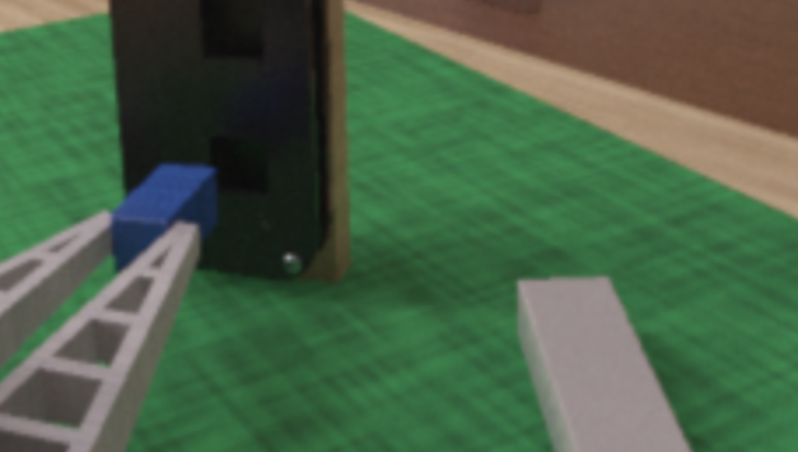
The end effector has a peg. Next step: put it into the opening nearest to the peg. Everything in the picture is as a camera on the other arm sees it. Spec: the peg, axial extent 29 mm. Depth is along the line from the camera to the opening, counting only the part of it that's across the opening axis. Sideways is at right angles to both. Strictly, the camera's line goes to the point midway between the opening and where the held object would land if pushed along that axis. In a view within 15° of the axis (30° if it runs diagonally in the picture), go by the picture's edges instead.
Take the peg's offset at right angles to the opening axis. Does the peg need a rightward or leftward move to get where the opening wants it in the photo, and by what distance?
Rightward, 3.8 mm

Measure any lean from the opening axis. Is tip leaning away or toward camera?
away

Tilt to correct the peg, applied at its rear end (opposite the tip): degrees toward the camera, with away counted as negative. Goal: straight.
-5°

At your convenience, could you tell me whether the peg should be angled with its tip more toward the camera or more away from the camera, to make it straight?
Toward
